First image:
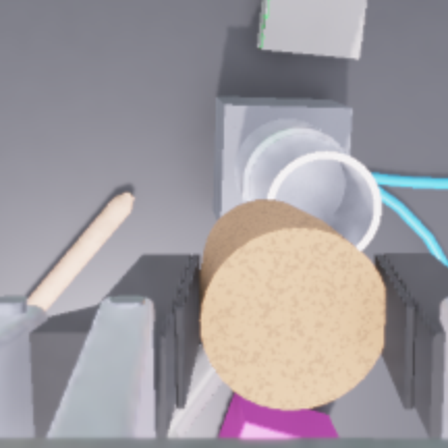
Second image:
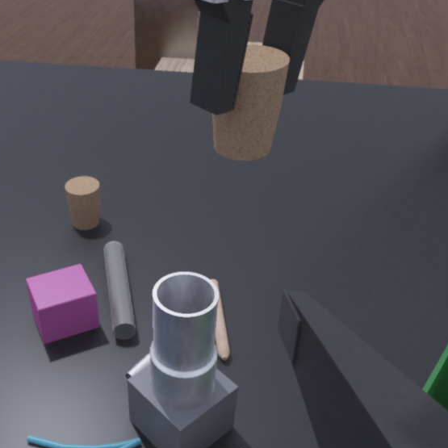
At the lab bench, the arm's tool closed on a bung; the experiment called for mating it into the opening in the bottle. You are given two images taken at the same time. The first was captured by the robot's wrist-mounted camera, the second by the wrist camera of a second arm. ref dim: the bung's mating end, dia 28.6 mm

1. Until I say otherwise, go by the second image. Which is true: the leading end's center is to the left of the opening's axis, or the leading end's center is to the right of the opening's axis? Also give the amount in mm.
21.7 mm right
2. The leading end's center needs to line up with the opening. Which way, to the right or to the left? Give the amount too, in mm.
21.7 mm left
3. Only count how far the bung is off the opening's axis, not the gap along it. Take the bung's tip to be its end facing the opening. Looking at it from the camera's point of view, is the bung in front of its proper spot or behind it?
behind
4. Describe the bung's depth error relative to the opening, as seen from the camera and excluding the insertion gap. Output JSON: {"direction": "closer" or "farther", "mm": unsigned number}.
{"direction": "farther", "mm": 16.7}
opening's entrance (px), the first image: [323, 209]
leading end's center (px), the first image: [264, 258]
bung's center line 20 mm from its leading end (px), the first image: [278, 286]
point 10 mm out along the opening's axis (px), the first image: [330, 217]
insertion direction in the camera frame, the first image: [-0.10, -0.22, 0.97]
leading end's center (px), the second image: [242, 146]
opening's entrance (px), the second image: [185, 293]
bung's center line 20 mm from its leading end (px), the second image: [246, 104]
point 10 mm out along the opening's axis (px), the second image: [186, 278]
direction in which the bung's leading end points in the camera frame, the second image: [0.03, 0.78, 0.62]
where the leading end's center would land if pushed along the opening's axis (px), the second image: [229, 274]
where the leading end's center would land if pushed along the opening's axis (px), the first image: [229, 192]
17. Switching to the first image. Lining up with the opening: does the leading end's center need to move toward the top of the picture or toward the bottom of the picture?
down
